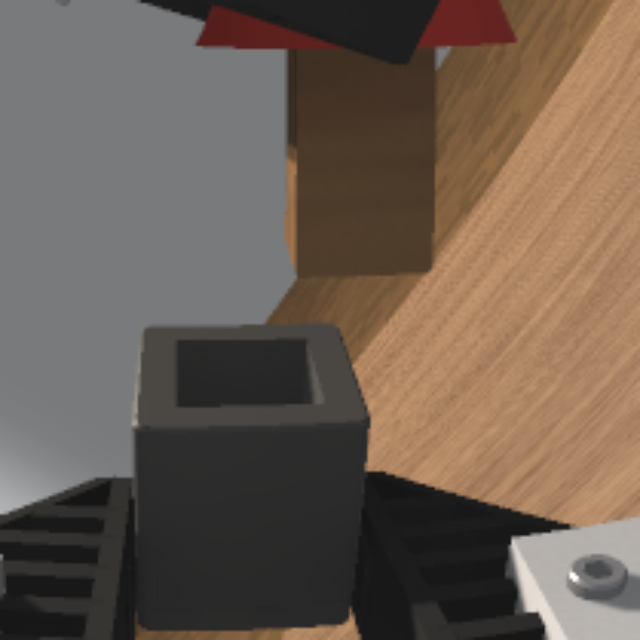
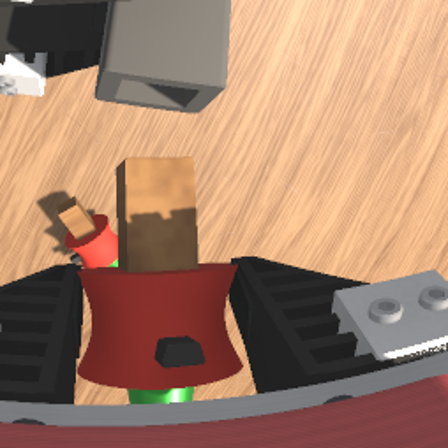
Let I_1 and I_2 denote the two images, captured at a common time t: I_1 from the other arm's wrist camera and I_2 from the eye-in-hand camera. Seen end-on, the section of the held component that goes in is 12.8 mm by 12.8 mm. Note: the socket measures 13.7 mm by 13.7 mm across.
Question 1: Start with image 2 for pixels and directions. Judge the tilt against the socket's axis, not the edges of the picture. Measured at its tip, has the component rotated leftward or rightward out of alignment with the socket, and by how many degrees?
Leftward, 8°
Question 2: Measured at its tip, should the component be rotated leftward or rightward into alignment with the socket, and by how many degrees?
Rightward, 8°
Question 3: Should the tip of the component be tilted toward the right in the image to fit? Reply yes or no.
yes
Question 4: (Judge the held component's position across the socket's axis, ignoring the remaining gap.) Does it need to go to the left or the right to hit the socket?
left
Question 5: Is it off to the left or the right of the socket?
right
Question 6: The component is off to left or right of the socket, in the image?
Right
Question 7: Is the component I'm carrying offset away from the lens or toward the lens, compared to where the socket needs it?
It's offset away from the lens.
